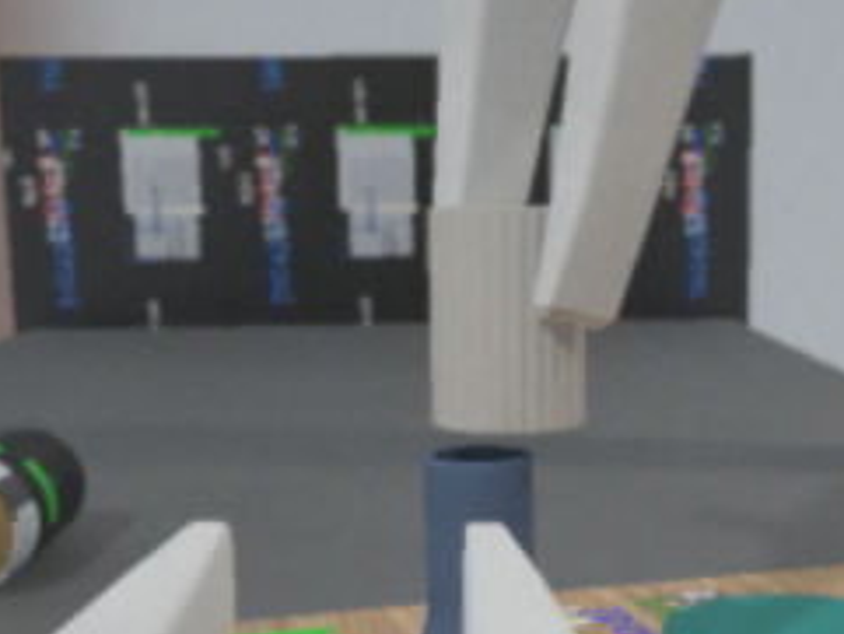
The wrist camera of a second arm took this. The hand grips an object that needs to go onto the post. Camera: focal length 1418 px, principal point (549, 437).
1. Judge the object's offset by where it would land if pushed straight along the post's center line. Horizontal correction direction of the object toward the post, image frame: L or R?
L
